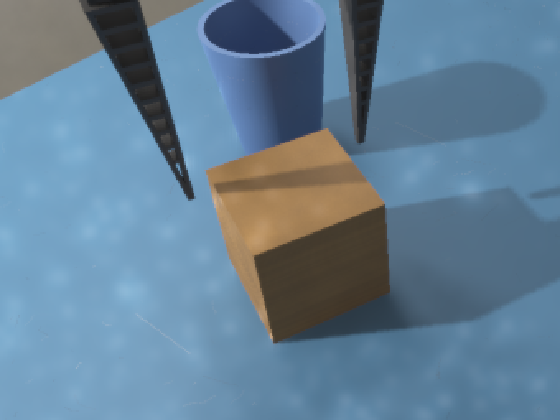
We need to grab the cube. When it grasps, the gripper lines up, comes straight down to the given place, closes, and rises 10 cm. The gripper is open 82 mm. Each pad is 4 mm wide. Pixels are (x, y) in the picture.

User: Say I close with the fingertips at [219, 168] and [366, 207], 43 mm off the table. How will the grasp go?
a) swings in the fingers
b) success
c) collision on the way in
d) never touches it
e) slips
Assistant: c
